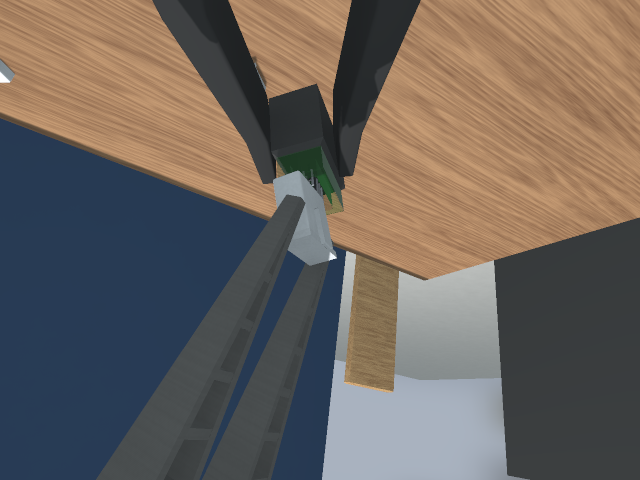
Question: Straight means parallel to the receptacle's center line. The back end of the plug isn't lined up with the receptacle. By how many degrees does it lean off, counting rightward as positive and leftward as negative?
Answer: +5°

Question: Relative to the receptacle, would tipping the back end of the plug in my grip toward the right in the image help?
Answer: No

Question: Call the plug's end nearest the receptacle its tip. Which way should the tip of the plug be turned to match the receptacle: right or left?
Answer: Right

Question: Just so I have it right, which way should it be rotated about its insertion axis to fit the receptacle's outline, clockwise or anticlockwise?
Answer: Clockwise

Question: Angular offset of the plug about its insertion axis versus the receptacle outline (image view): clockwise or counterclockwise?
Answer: counterclockwise

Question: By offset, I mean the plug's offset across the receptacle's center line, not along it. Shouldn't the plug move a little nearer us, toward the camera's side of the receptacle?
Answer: No

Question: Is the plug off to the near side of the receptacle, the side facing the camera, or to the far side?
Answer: near

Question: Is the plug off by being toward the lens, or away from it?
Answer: Toward the lens, 15.9 mm.

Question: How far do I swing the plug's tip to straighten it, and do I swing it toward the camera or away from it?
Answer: 5°, away from the camera

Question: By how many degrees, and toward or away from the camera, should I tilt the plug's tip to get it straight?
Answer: 5 degrees, away from the camera.

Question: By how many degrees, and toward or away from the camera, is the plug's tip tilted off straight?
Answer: 5 degrees, toward the camera.

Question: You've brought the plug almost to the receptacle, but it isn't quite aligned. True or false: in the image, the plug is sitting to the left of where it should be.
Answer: True

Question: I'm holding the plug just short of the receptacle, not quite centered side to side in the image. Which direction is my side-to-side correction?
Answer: Rightward.

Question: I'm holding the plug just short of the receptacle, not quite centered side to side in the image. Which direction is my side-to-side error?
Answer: Leftward.
